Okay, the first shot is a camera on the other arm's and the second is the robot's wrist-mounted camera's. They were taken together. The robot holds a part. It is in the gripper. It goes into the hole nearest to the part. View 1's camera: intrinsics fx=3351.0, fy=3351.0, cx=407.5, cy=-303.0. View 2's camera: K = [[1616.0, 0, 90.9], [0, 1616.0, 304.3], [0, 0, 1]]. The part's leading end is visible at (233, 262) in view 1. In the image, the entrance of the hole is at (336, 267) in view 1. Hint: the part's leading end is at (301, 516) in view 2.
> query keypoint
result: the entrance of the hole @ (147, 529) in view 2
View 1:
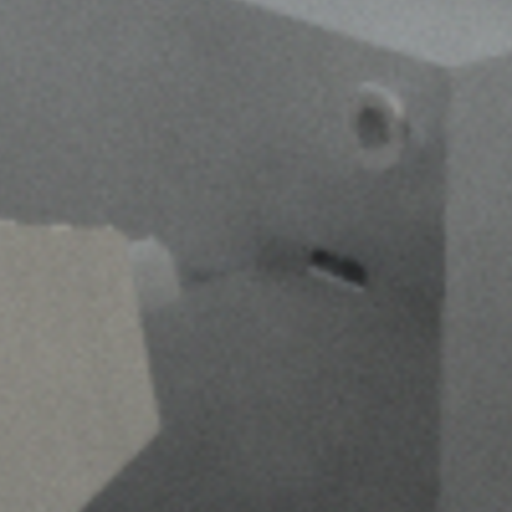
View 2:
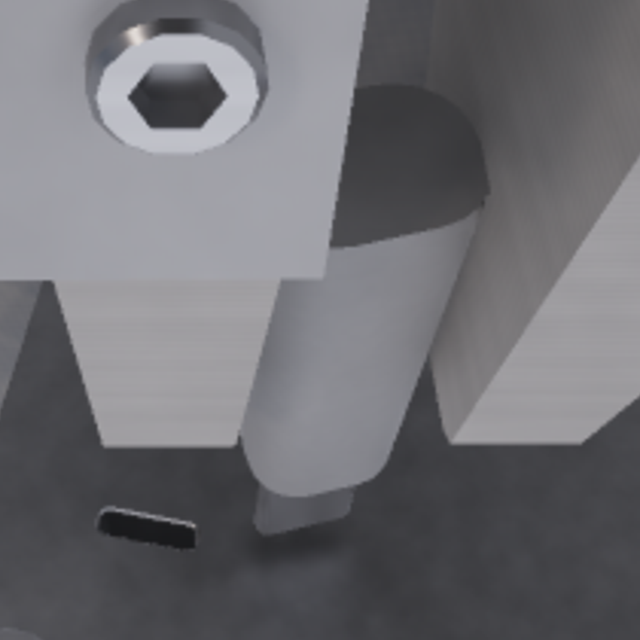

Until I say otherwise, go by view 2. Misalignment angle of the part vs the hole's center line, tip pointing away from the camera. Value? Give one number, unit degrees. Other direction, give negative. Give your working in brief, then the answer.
Tip at (301, 516)
30 mm back along its center line: (357, 199)
If it were straight, that would be at (362, 171)
The difference has a component of 27.6 px toward the camera
At about 16.13 px/mm, that's 27.6 / 16.13 = 1.7 mm
Its rear end leans asin(1.7 / 30) = 3° that way, so its tip points away from the camera
Answer: 3
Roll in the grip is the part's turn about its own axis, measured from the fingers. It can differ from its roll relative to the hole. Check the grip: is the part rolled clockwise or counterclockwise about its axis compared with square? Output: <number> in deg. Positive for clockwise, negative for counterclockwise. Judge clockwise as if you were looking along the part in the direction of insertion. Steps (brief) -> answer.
Across its tip, its midline runs from (255, 527) to (347, 505)
Square in the fingers, that would run from (253, 517) to (350, 515)
So it's rolled about 14° counterclockwise
Answer: -14
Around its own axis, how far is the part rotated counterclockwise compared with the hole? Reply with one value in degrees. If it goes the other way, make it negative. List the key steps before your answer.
Across its tip, its midline runs from (255, 527) to (347, 505)
Matched to the hole, that would run from (254, 507) to (349, 526)
So it's rolled about 27° counterclockwise
Answer: 27
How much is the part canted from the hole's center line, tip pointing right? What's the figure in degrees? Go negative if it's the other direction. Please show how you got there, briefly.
Tip at (301, 516)
30 mm back along its center line: (357, 199)
If it were straight, that would be at (362, 171)
The difference has a component of 3.2 px left
At about 22.37 px/mm, that's 3.2 / 22.37 = 0.1 mm
Its rear end leans asin(0.1 / 30) = 0° that way
Answer: 0
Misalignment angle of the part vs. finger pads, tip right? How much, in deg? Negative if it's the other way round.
1
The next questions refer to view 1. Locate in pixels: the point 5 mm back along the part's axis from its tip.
(183, 275)
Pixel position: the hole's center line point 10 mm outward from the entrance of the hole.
(234, 301)
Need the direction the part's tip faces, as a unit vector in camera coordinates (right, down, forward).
[0.70, -0.07, 0.71]
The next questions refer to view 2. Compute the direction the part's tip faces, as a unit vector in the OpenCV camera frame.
[0.02, 0.58, 0.81]
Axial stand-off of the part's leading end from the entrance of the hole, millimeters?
1.9 mm
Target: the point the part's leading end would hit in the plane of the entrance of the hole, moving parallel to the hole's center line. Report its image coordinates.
(298, 533)
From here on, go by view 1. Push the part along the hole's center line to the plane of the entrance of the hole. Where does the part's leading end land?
(252, 256)
